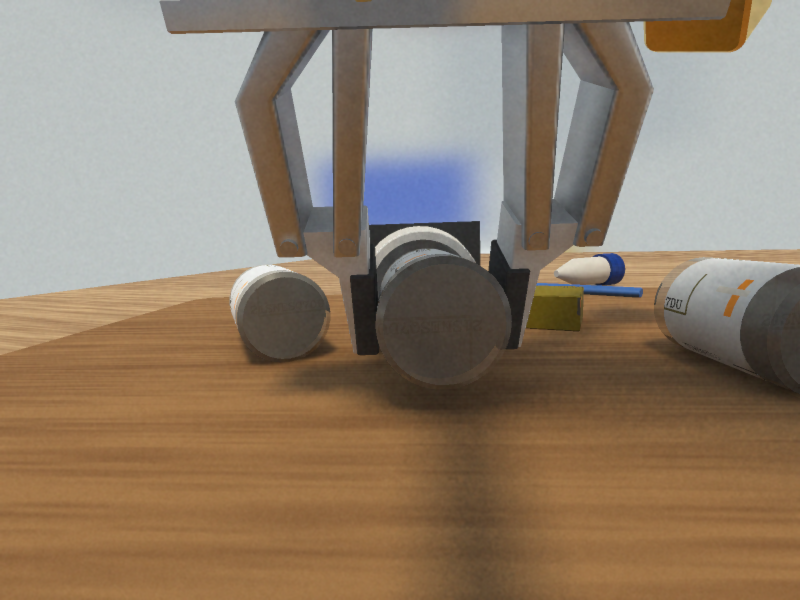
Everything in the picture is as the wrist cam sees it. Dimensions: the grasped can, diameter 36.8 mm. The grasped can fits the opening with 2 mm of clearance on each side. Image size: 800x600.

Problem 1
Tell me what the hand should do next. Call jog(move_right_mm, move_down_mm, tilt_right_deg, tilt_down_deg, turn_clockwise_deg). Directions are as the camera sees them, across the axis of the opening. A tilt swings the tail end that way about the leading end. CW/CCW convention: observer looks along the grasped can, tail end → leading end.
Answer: jog(-1.3, -1.3, 0, 0, 0)

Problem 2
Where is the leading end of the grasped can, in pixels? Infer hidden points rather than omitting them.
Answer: (426,294)

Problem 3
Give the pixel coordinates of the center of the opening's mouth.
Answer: (422,291)

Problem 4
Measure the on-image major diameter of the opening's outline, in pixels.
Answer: 102 px

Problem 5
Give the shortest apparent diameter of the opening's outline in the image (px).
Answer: 100 px

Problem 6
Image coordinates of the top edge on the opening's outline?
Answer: (423,239)

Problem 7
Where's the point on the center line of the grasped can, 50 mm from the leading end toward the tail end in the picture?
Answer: (441,320)

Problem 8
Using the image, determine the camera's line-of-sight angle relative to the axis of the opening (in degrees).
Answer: 9 degrees

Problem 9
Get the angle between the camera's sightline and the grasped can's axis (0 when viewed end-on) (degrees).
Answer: 10 degrees

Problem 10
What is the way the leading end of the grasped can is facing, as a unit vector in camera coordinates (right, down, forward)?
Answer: [-0.02, -0.15, 0.99]

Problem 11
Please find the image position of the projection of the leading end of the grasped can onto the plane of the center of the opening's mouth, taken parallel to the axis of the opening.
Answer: (426,294)

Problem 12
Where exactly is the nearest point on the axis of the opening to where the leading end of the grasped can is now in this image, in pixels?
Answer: (423,291)

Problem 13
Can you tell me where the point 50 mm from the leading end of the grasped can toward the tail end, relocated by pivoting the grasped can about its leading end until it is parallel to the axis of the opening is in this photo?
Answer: (441,320)

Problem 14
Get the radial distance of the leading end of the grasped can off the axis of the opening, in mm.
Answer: 1.8 mm
